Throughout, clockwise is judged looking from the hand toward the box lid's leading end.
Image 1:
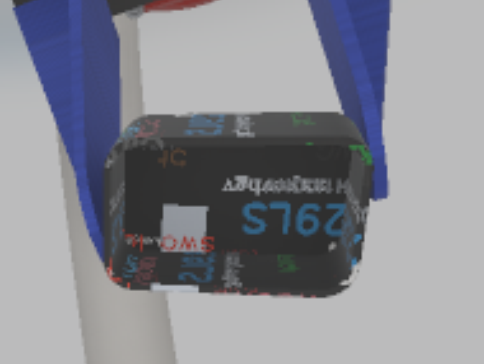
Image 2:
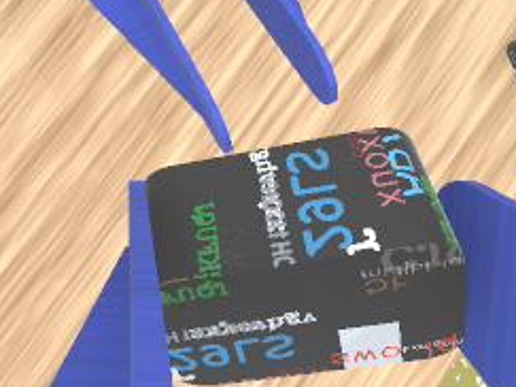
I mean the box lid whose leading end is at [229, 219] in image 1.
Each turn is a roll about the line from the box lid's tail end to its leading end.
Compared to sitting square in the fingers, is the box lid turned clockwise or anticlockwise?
anticlockwise

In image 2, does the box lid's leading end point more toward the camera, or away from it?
away
